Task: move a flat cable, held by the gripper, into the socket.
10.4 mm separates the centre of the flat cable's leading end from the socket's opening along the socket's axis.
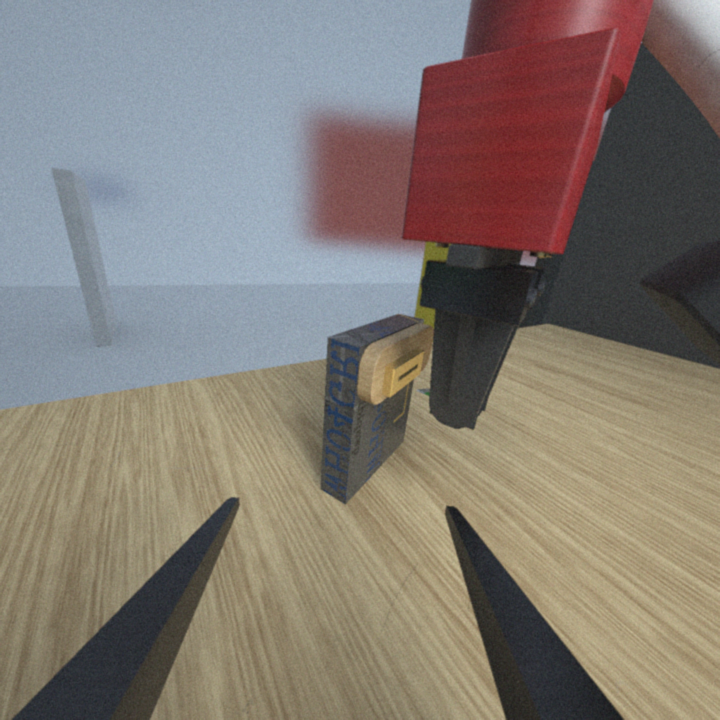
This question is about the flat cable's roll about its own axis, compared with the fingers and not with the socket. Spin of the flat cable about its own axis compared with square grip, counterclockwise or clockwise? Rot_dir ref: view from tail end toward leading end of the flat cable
Clockwise
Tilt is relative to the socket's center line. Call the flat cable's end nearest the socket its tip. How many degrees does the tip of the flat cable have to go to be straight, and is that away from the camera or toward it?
5°, away from the camera
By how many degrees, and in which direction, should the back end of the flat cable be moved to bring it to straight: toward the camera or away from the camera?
5°, toward the camera
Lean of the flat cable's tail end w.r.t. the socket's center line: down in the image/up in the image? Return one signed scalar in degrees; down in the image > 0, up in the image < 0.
3
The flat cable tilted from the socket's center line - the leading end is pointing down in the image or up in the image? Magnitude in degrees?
Up, 3°
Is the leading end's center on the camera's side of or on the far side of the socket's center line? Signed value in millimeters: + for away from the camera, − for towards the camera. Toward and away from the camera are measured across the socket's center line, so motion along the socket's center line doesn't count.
-2
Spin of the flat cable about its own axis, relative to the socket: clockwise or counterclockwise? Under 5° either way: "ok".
Clockwise
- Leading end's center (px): (422, 389)
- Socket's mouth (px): (408, 372)
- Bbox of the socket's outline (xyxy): [398, 364, 417, 381]
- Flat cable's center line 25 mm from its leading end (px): (471, 409)
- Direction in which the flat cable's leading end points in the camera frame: [-0.84, -0.34, 0.41]
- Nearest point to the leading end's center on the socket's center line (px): (426, 378)
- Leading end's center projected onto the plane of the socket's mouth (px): (403, 383)
